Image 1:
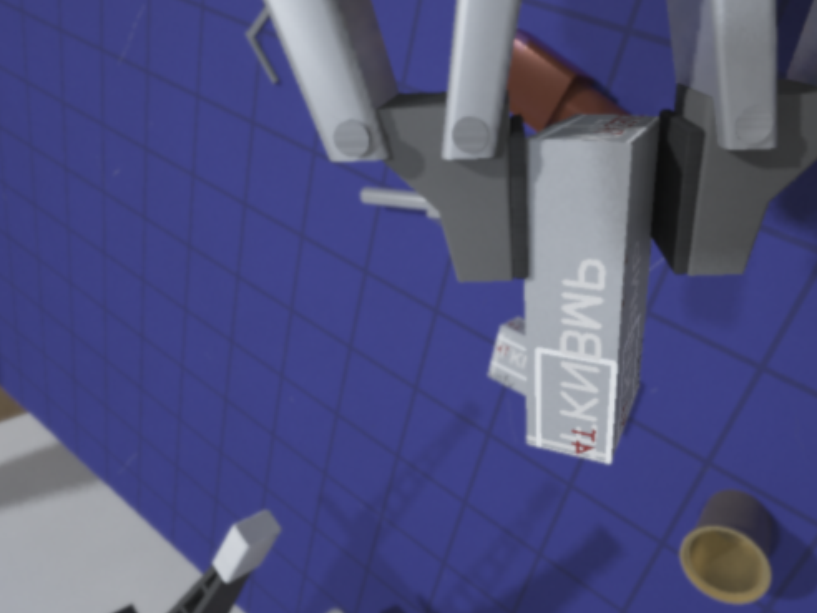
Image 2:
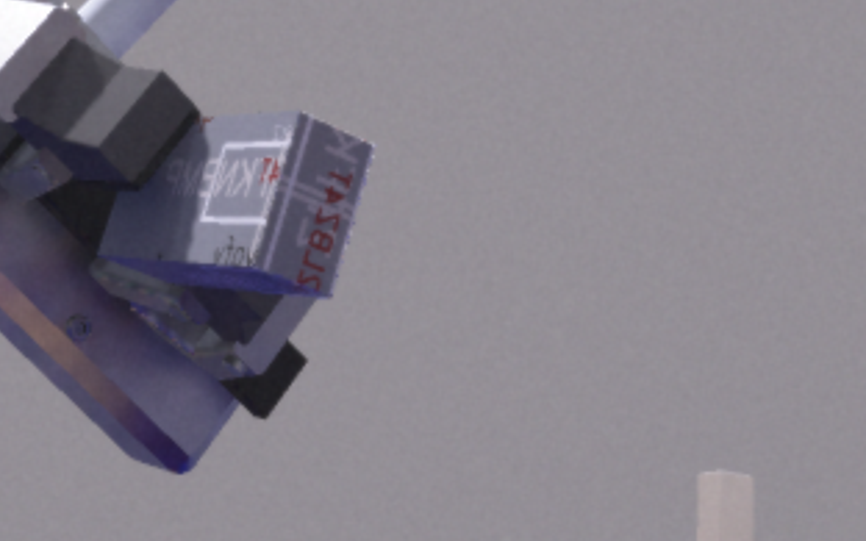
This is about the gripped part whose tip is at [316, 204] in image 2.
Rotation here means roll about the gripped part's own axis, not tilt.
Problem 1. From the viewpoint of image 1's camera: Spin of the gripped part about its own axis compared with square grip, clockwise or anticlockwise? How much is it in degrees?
Clockwise, 22 degrees
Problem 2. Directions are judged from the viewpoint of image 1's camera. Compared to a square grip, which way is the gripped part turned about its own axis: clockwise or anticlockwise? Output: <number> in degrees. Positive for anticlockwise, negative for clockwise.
-22
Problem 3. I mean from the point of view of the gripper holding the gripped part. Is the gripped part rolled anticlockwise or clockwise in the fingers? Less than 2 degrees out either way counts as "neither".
Clockwise
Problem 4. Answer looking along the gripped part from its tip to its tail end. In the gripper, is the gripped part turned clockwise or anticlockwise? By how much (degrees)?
Anticlockwise, 22 degrees
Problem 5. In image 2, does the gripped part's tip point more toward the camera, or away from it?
Toward
